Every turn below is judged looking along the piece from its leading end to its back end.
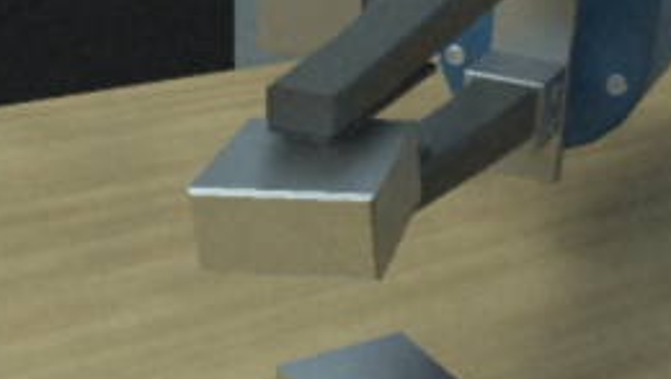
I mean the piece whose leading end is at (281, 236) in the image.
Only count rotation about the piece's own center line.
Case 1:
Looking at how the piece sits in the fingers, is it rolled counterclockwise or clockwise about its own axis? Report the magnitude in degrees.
Counterclockwise, 6.5°

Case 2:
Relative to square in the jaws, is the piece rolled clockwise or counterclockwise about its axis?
Counterclockwise
